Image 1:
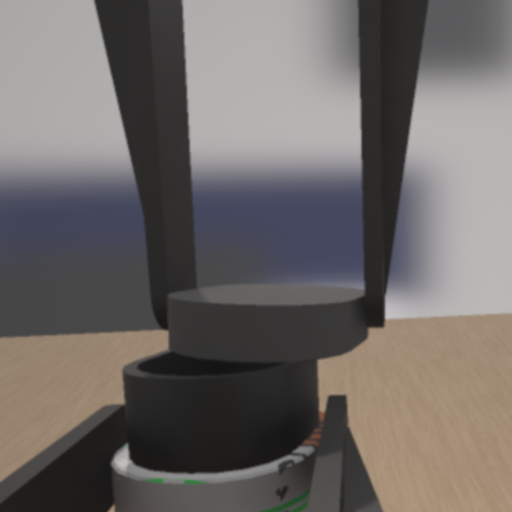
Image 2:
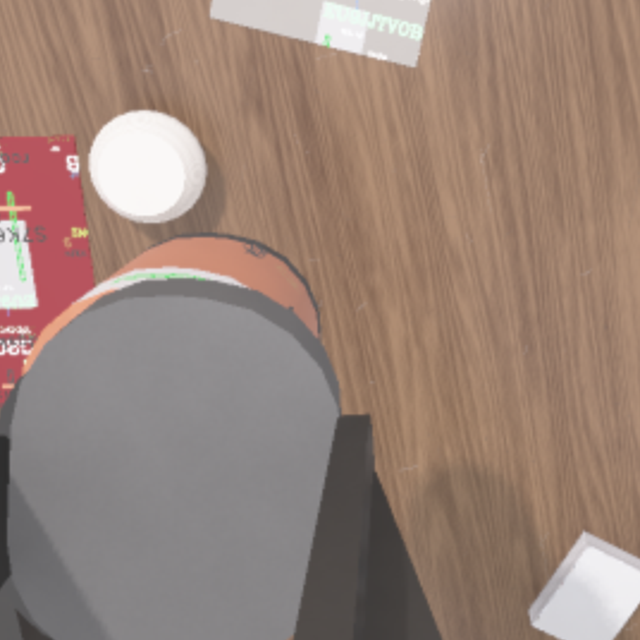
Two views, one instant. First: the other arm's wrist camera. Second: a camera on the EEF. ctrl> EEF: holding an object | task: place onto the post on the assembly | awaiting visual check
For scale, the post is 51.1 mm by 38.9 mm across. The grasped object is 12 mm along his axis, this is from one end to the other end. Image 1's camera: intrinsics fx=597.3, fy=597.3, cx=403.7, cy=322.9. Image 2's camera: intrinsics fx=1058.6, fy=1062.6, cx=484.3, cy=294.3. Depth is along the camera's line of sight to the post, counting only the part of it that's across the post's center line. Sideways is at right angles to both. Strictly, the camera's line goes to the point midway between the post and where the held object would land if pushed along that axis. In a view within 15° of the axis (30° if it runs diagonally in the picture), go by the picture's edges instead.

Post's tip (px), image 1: [228, 355]
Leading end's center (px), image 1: [276, 340]
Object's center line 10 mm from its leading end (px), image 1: [276, 301]
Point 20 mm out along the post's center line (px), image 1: [223, 273]
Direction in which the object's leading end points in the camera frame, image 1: [-0.03, 0.99, 0.14]
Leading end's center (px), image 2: [188, 462]
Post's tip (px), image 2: [126, 503]
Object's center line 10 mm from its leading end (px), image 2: [178, 488]
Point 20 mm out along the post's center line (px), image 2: [88, 564]
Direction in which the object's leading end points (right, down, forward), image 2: [-0.12, -0.21, 0.97]
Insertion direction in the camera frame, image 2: [-0.08, -0.21, 0.97]
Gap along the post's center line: 2.4 mm
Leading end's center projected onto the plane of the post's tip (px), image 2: [192, 456]
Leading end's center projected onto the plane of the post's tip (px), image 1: [276, 349]
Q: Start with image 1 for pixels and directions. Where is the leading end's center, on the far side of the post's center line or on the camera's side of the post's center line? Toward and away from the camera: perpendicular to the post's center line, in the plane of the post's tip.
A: Far side
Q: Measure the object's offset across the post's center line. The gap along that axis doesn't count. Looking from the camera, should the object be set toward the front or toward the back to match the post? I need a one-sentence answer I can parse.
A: It should be set toward the front.
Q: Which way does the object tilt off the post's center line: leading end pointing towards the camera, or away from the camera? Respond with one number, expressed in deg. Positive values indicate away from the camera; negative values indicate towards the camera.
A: 1
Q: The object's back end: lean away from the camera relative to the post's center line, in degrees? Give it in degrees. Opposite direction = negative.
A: -1
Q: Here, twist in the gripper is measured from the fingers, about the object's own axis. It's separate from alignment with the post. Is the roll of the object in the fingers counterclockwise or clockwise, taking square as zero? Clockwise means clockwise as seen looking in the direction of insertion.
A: Clockwise
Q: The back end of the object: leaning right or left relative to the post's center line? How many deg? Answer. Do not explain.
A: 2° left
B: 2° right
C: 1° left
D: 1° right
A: B
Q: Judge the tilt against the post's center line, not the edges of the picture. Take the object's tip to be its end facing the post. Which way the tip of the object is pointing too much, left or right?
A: It points too much to the left.
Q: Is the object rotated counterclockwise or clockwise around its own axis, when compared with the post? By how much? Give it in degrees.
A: Clockwise, 1°
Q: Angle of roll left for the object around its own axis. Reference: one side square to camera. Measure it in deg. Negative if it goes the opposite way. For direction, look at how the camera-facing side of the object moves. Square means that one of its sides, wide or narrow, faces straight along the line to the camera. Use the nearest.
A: 21
